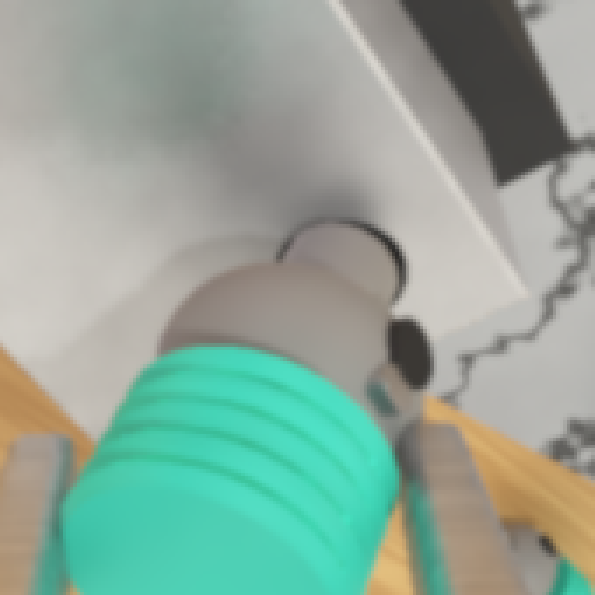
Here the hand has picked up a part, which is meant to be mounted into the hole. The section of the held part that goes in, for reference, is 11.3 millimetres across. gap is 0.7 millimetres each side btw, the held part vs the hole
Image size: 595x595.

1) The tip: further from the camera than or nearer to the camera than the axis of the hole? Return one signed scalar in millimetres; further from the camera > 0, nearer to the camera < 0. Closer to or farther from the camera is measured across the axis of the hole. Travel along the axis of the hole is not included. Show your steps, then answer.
Tip at (344, 266), hole at (339, 276)
Gap along the axis ≈ 2.9 mm
Pushed straight in, it lands at (341, 249)
Its miss has a component of 26.9 px nearer to the camera
Scale that way ≈ 7.89 px/mm
Offset = 26.9 / 7.89 = 3.4 mm
Answer: -3.4
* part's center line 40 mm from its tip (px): (202, 577)
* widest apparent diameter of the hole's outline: 125 px
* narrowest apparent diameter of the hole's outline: 99 px
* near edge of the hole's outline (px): (332, 226)
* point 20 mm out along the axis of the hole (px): (356, 410)
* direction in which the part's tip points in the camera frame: [0.33, -0.61, 0.72]
